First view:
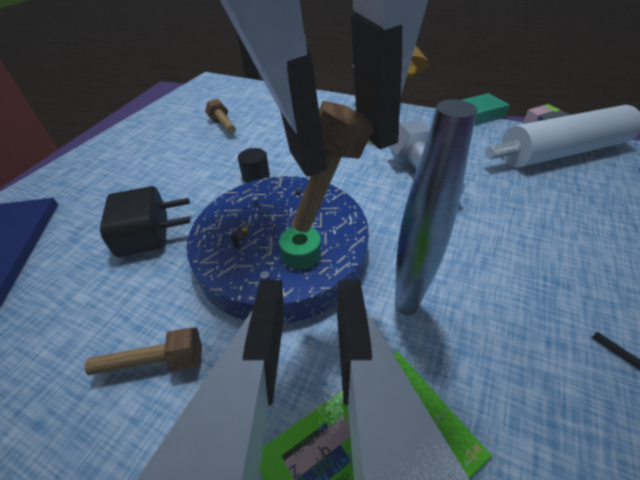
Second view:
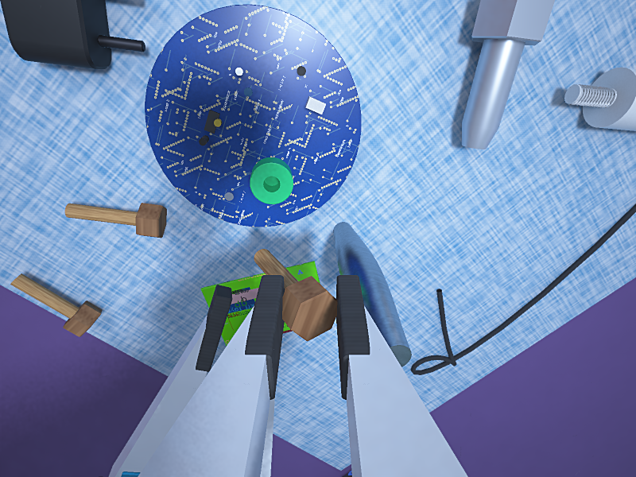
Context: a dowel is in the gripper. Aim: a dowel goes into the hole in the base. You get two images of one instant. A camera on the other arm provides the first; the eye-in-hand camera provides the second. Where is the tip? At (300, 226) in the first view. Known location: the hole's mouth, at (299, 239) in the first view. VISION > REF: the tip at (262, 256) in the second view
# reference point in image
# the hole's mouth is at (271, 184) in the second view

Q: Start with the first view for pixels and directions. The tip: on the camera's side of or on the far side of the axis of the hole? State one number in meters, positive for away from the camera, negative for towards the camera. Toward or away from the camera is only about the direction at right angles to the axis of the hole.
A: -0.0231
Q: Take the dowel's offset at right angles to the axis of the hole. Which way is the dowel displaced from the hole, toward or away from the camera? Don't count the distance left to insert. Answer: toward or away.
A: toward
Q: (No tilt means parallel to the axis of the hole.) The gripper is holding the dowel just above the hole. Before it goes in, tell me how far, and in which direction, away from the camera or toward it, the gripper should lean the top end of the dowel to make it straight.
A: 7 degrees, toward the camera
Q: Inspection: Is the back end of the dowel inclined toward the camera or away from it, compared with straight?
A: The back end is inclined 7° away from the camera.
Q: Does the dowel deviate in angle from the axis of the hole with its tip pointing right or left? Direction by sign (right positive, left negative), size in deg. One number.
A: -24
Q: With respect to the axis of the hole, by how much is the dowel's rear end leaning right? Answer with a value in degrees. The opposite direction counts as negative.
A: 24
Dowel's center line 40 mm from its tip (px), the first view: (340, 132)
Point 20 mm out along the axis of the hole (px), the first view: (296, 208)
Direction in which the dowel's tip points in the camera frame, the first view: [-0.35, 0.75, 0.56]
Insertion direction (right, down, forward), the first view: [0.04, 0.69, 0.72]
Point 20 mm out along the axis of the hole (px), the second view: (271, 198)
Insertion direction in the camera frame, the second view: [-0.12, -0.45, 0.89]
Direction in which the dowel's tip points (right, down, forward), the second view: [-0.52, -0.39, 0.76]
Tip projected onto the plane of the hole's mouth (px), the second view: (263, 227)
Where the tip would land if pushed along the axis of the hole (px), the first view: (305, 274)
